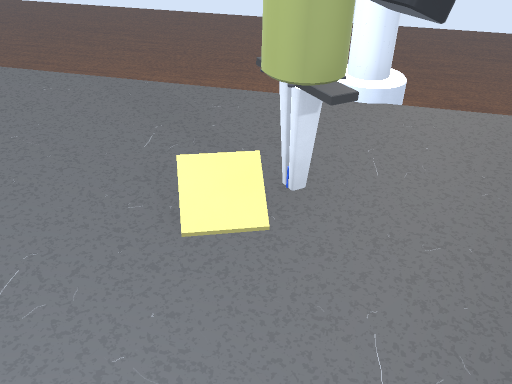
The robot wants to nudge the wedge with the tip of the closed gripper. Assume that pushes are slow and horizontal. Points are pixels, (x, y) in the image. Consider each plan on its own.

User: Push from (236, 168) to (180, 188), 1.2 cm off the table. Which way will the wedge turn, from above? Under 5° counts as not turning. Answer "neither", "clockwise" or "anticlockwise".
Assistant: anticlockwise

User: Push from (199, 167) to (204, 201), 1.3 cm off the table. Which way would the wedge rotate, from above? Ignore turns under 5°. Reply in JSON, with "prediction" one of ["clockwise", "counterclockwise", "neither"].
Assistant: {"prediction": "counterclockwise"}

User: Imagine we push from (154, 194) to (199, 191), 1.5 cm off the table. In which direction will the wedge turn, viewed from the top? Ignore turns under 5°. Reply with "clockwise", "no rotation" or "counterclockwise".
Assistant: no rotation

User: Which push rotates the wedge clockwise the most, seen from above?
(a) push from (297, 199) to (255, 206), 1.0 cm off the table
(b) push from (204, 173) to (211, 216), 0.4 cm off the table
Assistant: (a)
